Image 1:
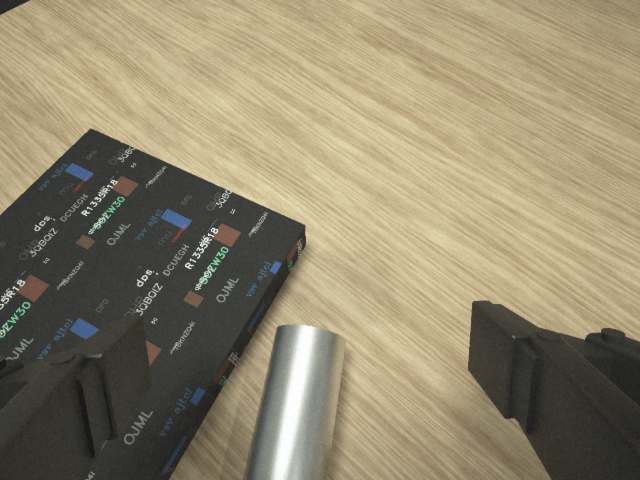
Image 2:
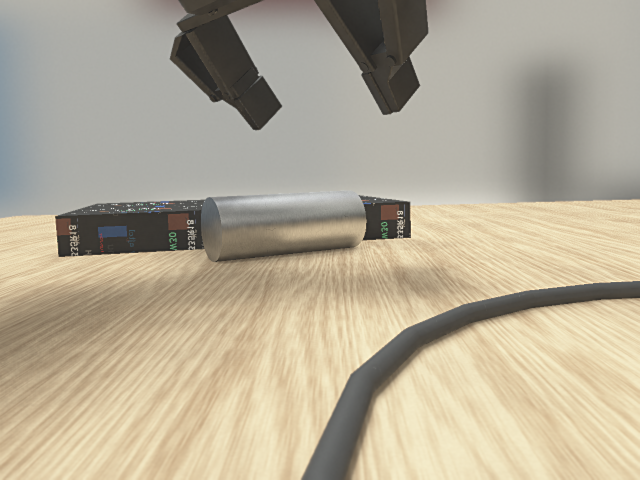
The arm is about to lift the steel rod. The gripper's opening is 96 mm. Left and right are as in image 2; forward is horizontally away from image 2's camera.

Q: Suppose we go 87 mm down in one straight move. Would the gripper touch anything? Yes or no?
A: Yes
